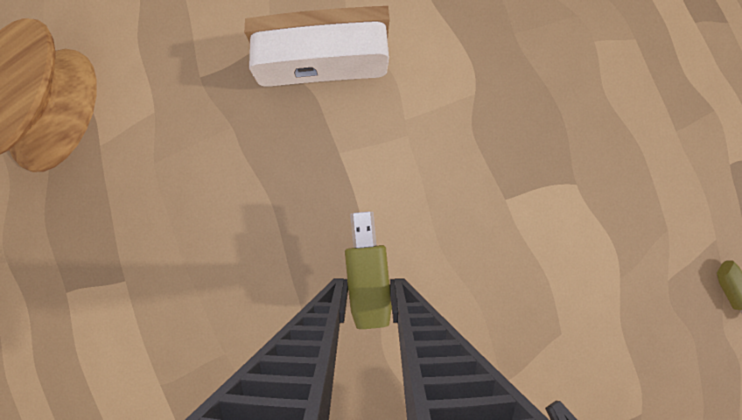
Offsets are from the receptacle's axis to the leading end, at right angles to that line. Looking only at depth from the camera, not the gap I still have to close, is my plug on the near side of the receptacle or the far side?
It's on the near side.

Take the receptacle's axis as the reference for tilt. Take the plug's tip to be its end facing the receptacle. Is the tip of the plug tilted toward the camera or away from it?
toward

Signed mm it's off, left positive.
-18.2 mm

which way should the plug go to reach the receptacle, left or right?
left

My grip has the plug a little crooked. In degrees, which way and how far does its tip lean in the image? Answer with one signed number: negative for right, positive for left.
2°
